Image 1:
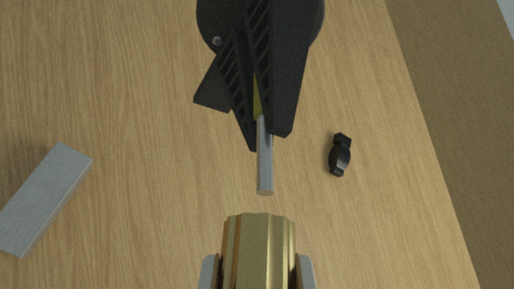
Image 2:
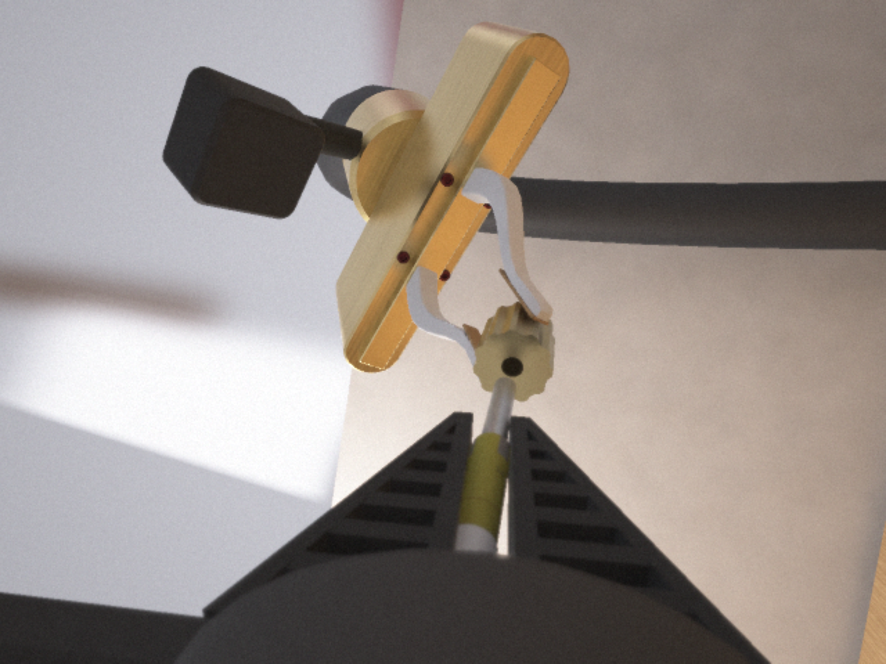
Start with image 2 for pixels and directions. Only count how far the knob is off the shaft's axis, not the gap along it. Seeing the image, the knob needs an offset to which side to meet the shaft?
The left
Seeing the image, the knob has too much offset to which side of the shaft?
The right
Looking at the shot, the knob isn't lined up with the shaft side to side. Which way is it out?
Right
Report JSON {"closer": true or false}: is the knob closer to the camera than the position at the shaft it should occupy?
{"closer": true}
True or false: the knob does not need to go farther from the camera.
False
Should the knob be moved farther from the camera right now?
Yes
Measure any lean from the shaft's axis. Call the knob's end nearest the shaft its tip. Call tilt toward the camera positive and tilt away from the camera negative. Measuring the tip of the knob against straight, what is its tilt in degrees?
-2.8°
